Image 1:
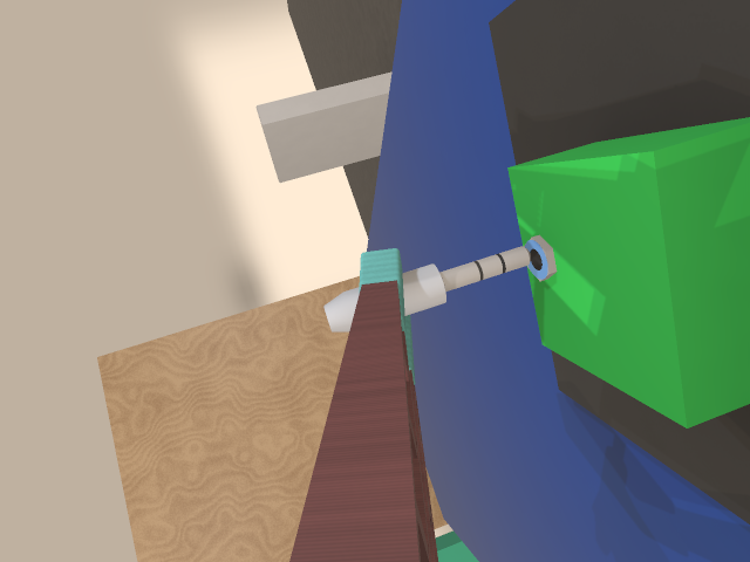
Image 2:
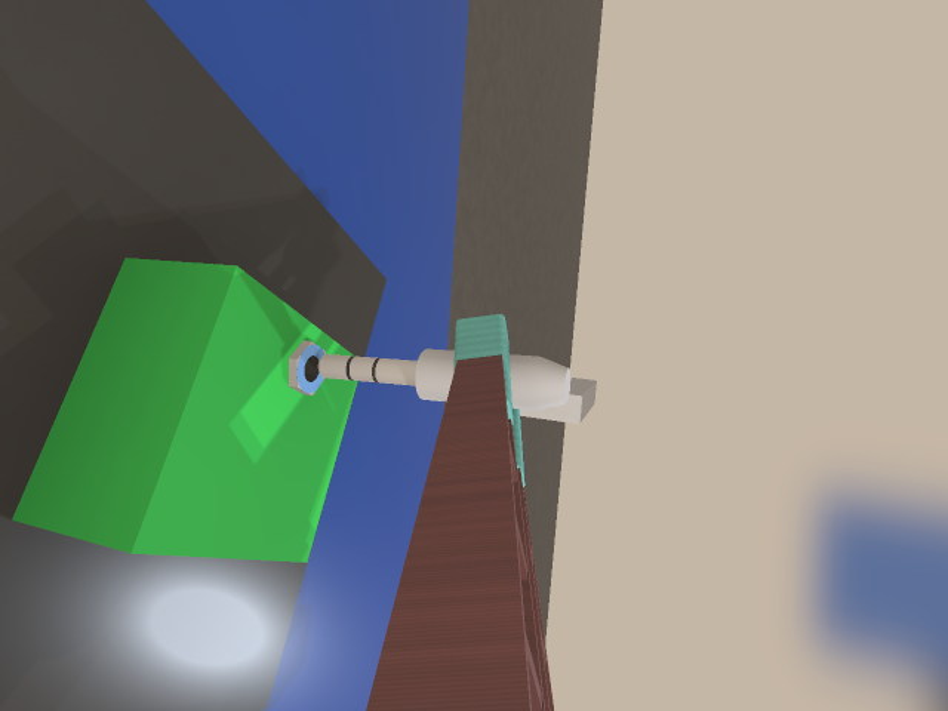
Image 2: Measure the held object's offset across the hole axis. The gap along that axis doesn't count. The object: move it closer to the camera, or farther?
Closer
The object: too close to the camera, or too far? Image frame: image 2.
Too far
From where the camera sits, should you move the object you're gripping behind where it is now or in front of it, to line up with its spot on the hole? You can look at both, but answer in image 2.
In front
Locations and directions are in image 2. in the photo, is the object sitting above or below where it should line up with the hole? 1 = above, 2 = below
1
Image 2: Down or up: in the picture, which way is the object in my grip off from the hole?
up
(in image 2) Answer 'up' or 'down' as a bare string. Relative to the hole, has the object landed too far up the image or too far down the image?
up
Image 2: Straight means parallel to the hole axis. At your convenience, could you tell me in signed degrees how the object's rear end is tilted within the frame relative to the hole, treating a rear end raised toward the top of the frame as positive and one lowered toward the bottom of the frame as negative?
+2°
